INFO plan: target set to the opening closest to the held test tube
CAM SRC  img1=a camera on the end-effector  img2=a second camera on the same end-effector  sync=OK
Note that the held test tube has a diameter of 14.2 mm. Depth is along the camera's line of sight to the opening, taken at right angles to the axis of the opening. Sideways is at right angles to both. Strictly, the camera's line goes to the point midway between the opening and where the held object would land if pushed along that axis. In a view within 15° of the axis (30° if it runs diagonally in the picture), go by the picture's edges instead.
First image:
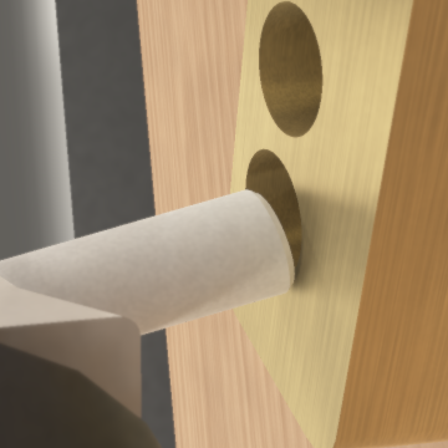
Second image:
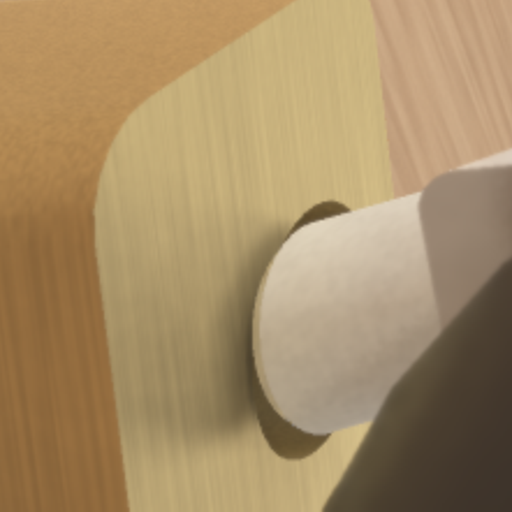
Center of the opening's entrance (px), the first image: (271, 212)
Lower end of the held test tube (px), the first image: (270, 238)
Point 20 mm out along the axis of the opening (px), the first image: (129, 224)
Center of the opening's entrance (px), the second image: (316, 325)
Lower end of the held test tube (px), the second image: (310, 328)
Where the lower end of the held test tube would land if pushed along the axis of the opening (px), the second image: (289, 330)
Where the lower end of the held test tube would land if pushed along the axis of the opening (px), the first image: (281, 237)
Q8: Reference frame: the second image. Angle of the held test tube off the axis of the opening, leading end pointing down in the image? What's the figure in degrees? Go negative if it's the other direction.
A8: 9.6
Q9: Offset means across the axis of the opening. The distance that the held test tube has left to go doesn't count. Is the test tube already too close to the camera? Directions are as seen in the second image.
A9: Yes
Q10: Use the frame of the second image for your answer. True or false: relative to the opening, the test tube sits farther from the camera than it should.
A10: False
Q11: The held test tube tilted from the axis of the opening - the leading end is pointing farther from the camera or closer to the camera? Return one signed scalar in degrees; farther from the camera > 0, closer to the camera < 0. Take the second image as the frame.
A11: 7.5
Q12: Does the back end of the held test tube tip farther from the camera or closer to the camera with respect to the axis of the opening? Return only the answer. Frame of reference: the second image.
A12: Closer
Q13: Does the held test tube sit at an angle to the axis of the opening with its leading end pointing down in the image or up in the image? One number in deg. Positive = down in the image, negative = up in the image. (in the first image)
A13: -10.9
